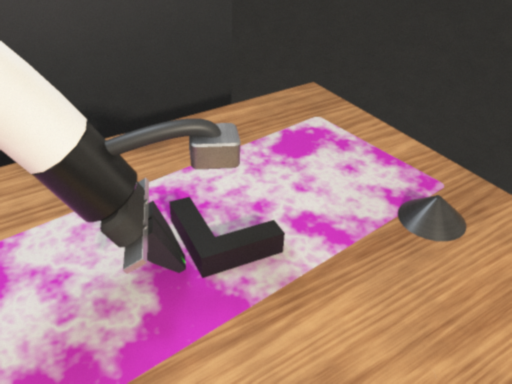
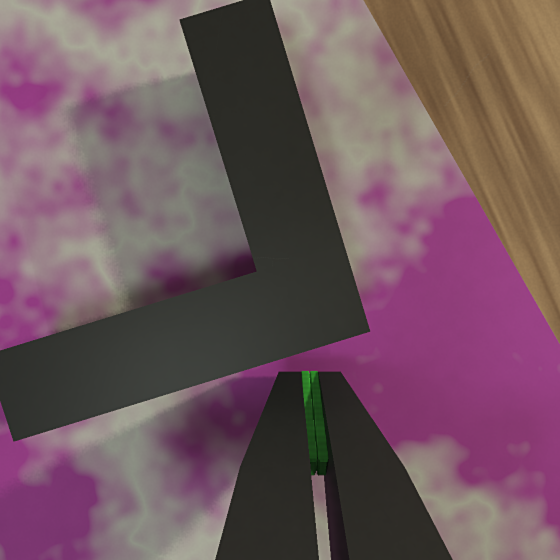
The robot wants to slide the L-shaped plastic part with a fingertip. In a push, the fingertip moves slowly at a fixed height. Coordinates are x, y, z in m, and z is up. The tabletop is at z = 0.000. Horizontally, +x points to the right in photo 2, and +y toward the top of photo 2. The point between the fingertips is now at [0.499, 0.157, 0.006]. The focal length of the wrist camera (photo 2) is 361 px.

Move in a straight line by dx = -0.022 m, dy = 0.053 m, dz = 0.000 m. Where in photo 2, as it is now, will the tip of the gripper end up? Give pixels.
[233, 196]

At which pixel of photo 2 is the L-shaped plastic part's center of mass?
[220, 259]

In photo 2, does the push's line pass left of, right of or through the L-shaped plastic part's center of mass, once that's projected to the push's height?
Right of it

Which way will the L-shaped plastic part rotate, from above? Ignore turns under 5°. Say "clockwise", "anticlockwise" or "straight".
anticlockwise

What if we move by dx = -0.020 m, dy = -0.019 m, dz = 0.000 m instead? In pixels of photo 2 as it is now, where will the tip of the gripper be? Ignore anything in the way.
[240, 443]

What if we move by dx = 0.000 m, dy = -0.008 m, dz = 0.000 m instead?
[308, 406]

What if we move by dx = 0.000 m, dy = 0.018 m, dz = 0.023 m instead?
[318, 328]
